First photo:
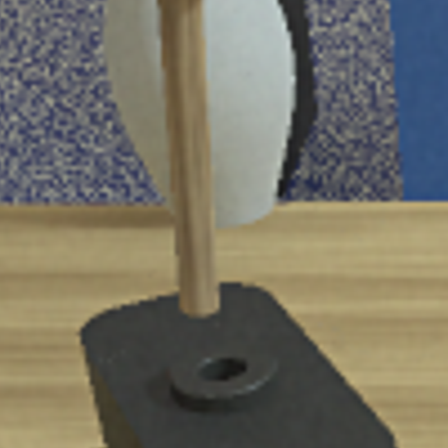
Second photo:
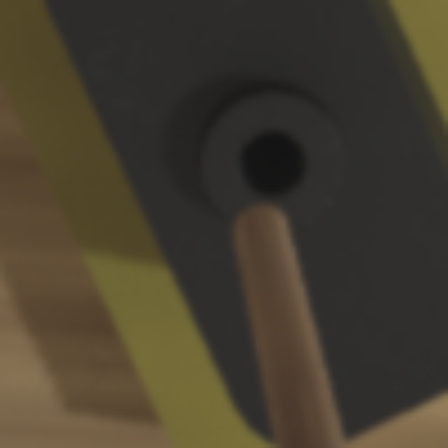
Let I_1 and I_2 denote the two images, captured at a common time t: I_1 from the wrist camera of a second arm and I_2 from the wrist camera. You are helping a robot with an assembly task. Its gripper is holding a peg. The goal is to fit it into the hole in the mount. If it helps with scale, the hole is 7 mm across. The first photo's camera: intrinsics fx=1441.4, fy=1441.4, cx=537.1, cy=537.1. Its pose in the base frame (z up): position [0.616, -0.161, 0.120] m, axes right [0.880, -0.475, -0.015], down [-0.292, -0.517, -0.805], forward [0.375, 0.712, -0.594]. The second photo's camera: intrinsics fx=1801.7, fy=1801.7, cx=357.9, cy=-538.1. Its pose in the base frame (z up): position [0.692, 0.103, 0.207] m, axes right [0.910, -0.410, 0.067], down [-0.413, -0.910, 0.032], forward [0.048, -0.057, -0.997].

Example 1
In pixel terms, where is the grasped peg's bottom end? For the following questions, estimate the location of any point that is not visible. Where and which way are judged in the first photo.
(199, 307)

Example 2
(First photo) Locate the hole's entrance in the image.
(221, 368)

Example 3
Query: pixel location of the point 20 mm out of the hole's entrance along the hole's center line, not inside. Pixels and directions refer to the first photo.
(200, 243)

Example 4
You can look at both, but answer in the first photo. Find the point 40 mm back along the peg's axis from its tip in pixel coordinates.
(182, 29)

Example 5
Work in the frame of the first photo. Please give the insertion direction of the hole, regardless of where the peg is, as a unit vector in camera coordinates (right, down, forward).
[0.01, 0.80, 0.59]

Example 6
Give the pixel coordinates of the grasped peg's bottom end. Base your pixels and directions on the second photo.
(259, 229)

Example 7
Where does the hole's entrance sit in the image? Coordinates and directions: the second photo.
(271, 165)

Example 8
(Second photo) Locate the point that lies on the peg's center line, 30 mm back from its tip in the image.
(300, 404)

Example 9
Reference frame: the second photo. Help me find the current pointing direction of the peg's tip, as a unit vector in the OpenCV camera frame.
[-0.17, -0.08, 0.98]

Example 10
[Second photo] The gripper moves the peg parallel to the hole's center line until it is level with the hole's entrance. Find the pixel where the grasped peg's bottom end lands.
(258, 183)

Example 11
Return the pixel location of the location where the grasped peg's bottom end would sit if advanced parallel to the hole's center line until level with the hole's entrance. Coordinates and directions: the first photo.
(210, 375)

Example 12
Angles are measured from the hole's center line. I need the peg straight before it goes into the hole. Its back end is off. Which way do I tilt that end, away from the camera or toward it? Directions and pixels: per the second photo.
Toward the camera.

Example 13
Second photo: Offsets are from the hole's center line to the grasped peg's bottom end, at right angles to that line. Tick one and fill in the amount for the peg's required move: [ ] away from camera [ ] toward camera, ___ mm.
Toward camera, 1.9 mm

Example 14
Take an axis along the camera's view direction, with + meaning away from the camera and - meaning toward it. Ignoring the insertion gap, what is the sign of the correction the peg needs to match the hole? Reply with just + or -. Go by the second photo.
-

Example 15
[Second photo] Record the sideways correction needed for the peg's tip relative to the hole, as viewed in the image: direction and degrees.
Right, 6°

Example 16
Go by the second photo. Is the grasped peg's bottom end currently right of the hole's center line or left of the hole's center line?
left

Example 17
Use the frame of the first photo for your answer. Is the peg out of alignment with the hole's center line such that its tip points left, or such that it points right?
left

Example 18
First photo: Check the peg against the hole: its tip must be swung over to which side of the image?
Right
